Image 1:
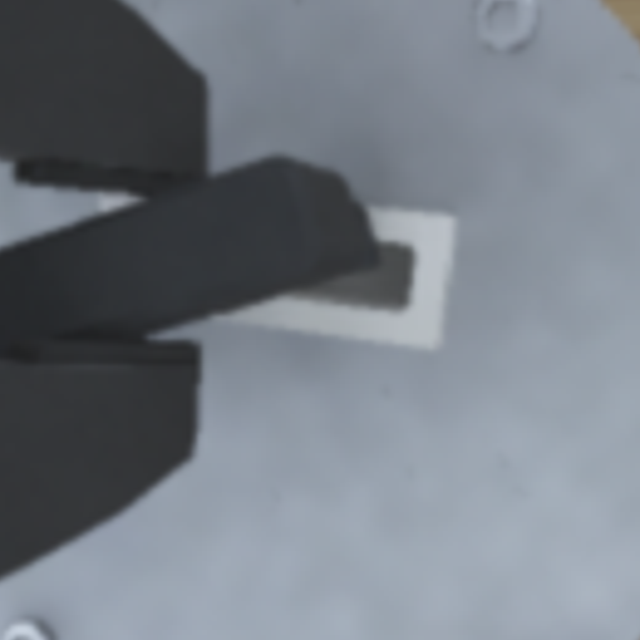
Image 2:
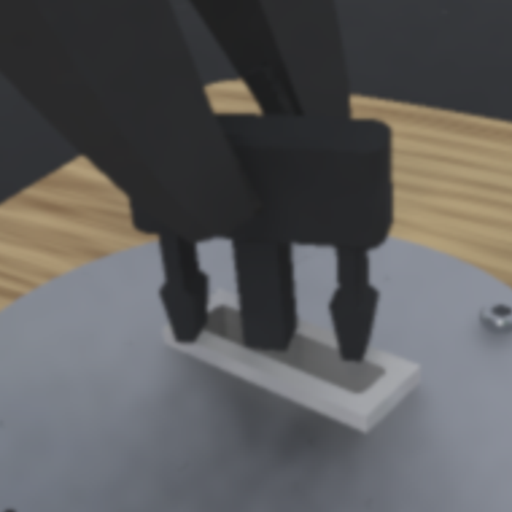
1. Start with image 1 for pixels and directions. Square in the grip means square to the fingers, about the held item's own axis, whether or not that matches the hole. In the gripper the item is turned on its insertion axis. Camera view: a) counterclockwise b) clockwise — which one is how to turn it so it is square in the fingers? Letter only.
b
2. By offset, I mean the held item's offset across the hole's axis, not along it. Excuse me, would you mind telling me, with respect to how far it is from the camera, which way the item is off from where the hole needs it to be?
Too far from the camera
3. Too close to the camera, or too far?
Too far.
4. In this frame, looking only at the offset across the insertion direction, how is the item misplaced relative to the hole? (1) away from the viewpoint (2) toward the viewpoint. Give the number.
1
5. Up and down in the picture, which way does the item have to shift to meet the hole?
Up
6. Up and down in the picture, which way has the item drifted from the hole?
Down
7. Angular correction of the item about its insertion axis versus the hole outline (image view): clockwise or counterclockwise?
clockwise
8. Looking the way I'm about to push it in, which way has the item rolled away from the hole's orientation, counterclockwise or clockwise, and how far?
Counterclockwise, 23°.
